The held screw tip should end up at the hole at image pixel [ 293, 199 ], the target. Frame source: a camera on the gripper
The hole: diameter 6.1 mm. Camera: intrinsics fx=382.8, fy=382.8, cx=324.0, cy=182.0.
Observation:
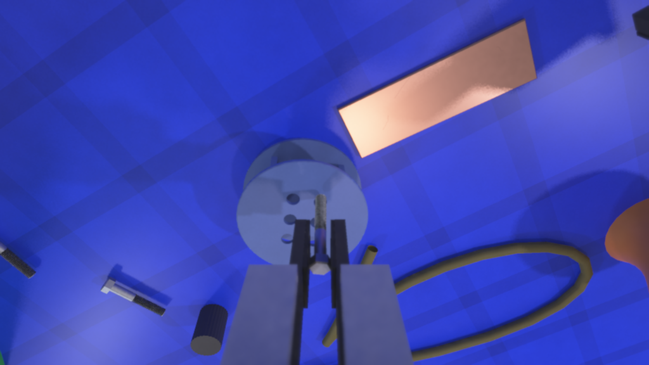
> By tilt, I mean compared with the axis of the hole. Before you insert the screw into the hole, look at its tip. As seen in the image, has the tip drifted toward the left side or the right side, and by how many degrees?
The right side, 3 degrees
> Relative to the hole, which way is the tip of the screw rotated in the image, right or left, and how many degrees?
Right, 3 degrees
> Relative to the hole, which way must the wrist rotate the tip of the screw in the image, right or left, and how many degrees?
Left, 3 degrees
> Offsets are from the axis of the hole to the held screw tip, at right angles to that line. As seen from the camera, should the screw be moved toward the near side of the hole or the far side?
far
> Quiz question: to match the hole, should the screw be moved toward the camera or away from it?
Away from it
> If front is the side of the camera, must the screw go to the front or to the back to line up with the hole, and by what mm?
To the back, 2.2 mm.
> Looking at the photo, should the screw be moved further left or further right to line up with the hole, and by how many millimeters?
Further left, 12.5 mm
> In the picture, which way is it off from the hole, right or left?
right
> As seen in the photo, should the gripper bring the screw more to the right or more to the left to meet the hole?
It should bring it more to the left.
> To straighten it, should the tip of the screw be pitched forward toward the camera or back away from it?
The tip should be pitched back away from the camera.
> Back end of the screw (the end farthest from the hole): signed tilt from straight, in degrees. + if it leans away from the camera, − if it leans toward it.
13°
